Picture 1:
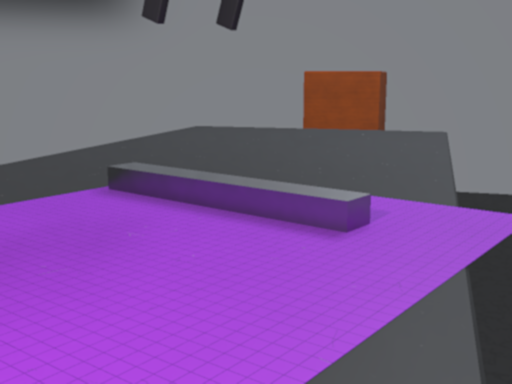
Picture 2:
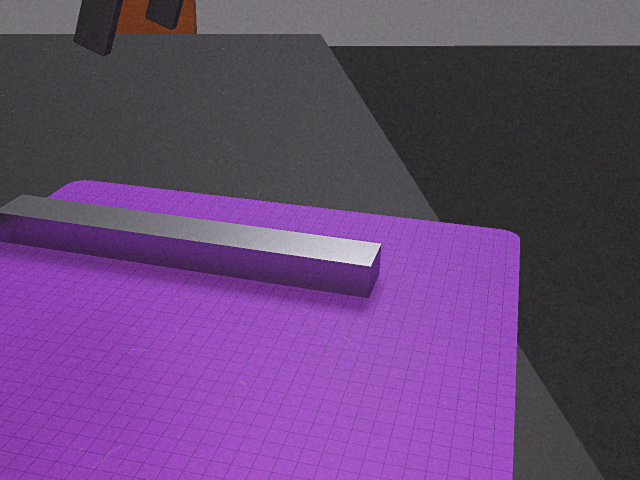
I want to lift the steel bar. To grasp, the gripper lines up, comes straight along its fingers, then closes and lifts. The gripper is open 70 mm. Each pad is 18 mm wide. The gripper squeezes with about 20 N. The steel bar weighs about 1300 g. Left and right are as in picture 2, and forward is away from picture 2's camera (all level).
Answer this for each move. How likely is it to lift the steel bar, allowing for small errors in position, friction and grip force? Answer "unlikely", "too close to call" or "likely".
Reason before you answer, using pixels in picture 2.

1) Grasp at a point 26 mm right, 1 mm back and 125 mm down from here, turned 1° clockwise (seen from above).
Open fingertips: (160, 264) and (210, 218)
Their height above the table: 14 mm
Way in: clear.
The fingers overlap it by 11 mm from their tips.
Width at the pads: 31 mm
Once gripped, the pads press on it head-on.
Weight: about 1300 g
Center of mass: (182, 242)
The pads can hold that.
Answer: likely
